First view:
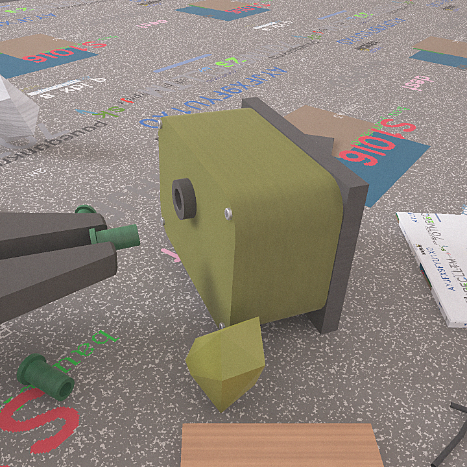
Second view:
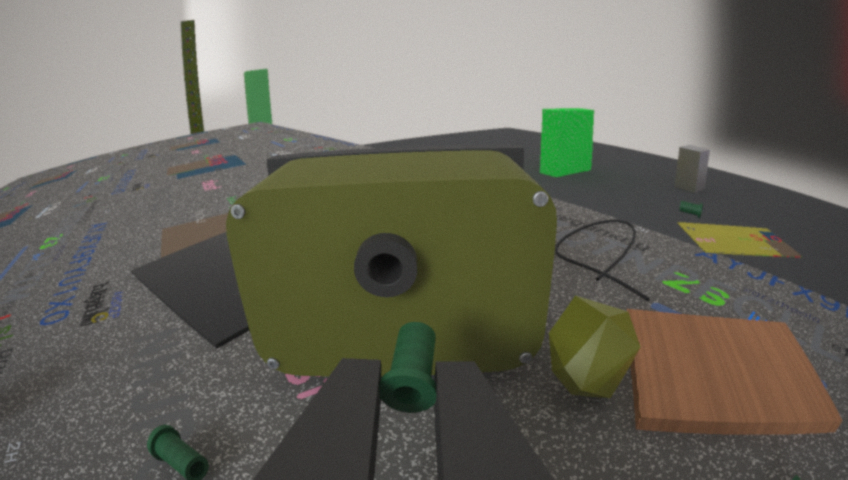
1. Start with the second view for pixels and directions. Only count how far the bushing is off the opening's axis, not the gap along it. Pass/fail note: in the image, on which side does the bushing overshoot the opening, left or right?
Right
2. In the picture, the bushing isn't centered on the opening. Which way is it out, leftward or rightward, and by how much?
Rightward, 9 mm
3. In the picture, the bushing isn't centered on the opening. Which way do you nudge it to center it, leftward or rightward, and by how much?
Leftward, 9 mm
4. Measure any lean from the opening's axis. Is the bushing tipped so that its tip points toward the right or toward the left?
Its tip points toward the right.
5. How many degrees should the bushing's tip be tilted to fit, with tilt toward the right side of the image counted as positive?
-5.9°
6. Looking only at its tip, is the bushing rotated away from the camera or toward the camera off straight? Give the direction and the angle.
Toward the camera, 7.0°
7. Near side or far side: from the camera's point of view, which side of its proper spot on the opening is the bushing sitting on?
Far side
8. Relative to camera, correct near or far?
Near
